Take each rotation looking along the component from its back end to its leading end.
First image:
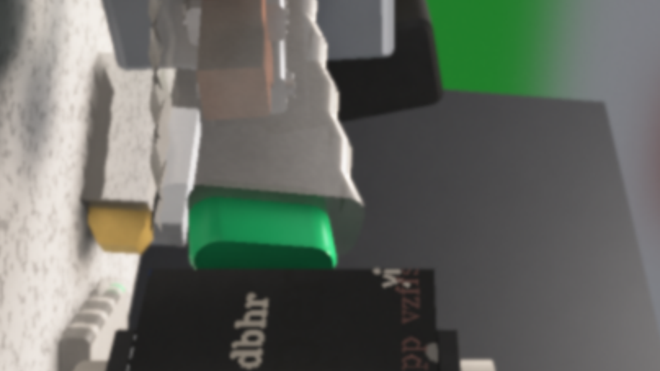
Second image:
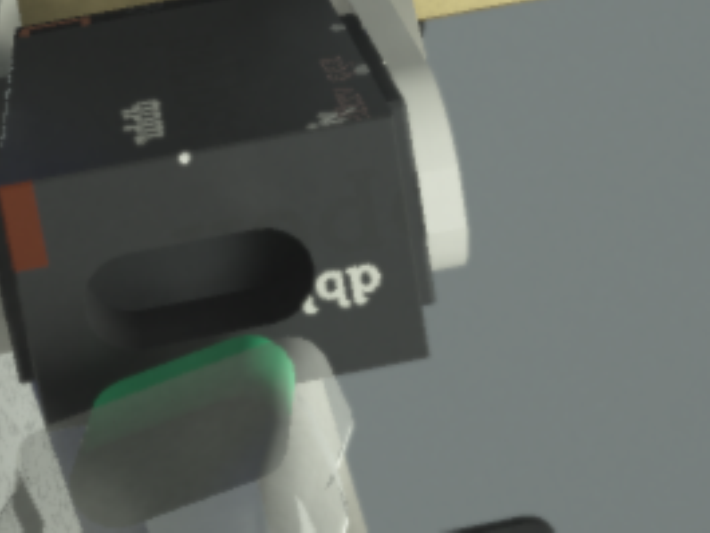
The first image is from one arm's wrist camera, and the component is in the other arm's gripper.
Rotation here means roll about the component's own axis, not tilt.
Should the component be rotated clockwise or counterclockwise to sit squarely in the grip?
Clockwise
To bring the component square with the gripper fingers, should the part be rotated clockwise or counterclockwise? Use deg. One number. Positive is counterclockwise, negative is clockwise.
-15
